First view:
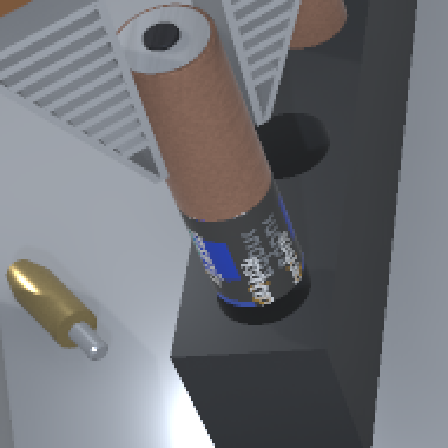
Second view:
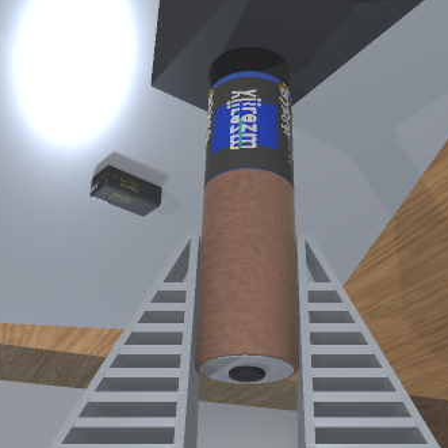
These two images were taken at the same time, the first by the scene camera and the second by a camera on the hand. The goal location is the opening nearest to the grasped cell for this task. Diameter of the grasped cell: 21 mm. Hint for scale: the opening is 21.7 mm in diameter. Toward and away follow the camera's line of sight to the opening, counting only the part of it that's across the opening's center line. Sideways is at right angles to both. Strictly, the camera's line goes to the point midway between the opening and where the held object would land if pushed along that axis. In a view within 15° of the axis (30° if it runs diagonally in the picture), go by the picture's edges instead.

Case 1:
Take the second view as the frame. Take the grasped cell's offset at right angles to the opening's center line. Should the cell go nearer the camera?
Yes

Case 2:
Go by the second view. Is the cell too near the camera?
No

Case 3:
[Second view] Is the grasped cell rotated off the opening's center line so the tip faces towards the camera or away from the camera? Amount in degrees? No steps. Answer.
Away, 1°

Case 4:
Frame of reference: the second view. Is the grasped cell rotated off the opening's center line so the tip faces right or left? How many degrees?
0°
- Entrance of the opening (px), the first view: [264, 287]
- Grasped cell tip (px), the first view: [258, 271]
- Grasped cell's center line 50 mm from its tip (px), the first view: [192, 112]
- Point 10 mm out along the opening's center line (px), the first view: [252, 259]
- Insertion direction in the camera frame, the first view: [0.07, 0.59, 0.80]
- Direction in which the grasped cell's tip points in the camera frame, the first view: [0.08, 0.60, 0.79]
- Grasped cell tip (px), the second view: [250, 99]
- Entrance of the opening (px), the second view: [250, 77]
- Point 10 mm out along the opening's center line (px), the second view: [250, 108]
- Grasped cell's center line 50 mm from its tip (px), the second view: [248, 279]
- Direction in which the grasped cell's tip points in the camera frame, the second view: [0.00, -0.88, 0.48]
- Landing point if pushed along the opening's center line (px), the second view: [250, 79]
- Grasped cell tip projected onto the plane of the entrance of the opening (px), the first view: [265, 289]
